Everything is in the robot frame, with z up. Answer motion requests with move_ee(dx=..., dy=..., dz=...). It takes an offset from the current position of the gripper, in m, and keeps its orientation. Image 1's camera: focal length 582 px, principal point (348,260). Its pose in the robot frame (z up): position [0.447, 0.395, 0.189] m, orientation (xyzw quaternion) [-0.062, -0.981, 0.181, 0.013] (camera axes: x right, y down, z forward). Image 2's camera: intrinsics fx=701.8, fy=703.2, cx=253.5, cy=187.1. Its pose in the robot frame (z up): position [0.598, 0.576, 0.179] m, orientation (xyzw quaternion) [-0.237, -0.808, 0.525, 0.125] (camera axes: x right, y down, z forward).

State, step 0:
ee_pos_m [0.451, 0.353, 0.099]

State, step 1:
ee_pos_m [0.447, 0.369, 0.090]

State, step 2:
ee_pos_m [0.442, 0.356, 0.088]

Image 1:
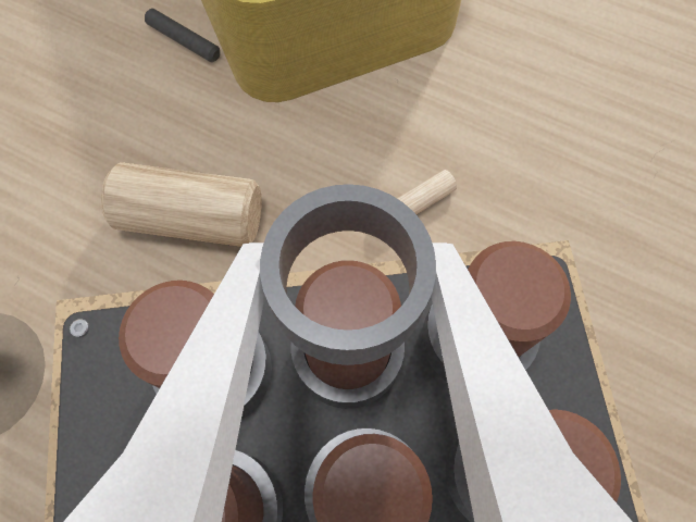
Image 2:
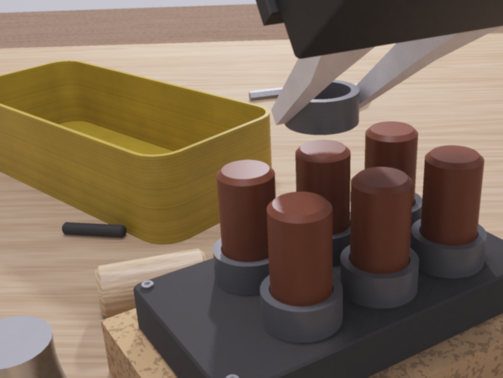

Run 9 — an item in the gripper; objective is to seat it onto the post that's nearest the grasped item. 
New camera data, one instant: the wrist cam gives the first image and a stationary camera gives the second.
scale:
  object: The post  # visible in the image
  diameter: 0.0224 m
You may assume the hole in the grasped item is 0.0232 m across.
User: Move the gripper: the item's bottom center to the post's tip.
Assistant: move_ee(dx=0.000, dy=0.001, dz=-0.011)
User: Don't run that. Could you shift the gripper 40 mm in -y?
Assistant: move_ee(dx=0.000, dy=-0.040, dz=0.000)
